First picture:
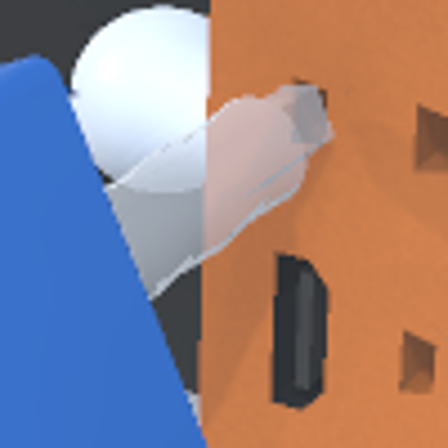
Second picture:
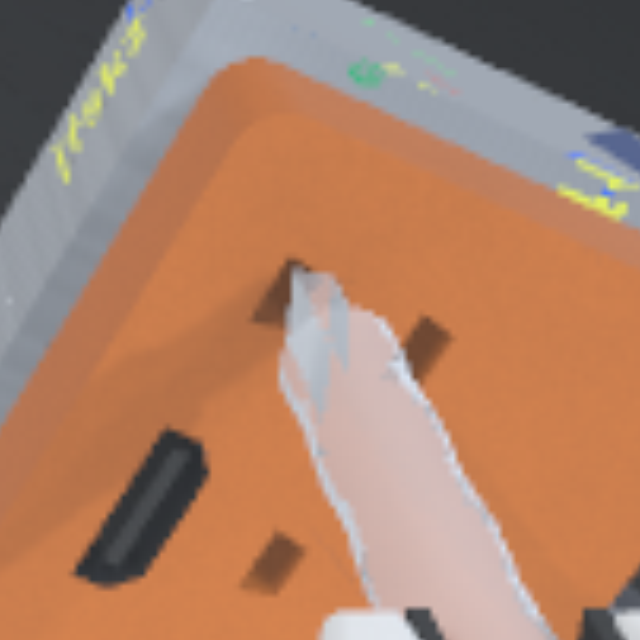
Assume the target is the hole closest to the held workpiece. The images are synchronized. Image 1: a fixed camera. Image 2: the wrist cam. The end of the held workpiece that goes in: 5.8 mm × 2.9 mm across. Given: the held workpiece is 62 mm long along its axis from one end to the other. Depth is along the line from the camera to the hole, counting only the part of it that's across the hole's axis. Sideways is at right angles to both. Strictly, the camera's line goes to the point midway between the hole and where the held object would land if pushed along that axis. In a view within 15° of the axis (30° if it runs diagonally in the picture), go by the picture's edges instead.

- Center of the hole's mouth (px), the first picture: (309, 114)
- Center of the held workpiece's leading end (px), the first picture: (311, 113)
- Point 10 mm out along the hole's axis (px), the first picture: (254, 153)
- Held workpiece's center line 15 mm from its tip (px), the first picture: (224, 174)
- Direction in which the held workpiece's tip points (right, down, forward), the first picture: [0.41, -0.34, 0.85]
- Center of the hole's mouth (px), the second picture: (287, 296)
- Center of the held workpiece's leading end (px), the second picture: (309, 302)
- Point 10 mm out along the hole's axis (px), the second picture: (319, 363)
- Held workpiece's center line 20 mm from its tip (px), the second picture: (378, 447)
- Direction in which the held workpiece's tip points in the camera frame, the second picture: [0.01, -0.40, 0.91]
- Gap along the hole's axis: 1.6 mm
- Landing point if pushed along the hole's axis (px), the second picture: (304, 292)
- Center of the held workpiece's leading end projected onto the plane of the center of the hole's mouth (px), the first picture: (320, 107)
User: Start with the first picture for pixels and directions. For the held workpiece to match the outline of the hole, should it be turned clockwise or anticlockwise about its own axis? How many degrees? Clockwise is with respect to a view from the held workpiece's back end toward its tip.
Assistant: 25° clockwise
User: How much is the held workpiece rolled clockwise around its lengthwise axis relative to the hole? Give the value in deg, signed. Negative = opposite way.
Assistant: -25
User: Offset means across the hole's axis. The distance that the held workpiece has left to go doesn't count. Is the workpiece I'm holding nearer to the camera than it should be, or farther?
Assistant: It's nearer than it should be.
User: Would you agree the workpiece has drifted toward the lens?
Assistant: Yes
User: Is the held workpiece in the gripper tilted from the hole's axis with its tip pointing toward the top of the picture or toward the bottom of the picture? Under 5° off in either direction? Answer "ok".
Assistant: ok
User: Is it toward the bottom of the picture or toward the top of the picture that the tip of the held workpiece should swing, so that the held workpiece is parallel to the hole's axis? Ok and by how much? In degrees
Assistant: 0°
